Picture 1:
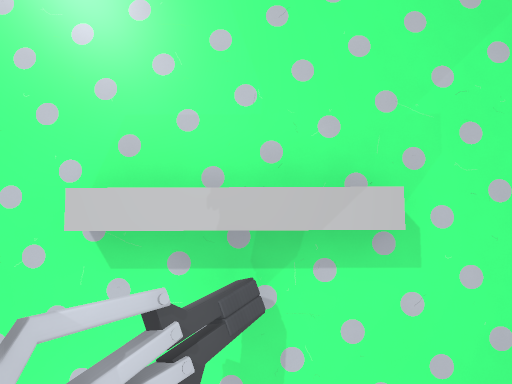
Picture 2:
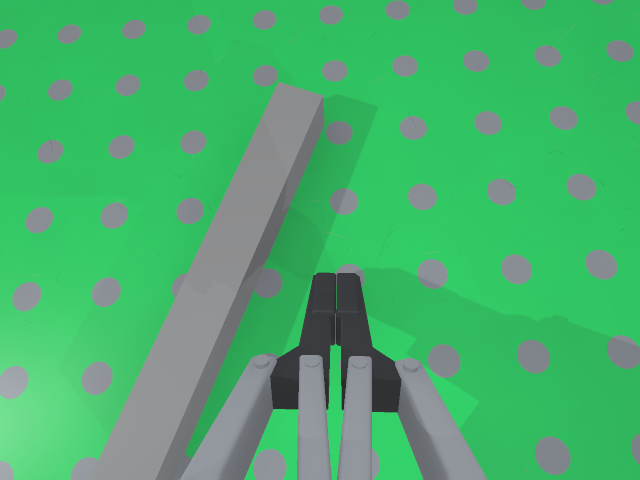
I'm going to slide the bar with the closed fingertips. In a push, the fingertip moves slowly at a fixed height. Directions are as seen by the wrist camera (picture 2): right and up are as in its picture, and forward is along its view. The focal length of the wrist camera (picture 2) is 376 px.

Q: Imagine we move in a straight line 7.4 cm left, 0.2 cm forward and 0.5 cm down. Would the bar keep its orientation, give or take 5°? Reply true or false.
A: false

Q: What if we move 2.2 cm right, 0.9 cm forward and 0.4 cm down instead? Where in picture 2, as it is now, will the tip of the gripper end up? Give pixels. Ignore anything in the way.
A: [382, 294]

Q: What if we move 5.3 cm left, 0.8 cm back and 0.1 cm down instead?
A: [210, 292]

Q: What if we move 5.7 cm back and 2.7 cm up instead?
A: [344, 220]

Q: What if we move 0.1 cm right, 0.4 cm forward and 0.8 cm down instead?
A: [338, 305]
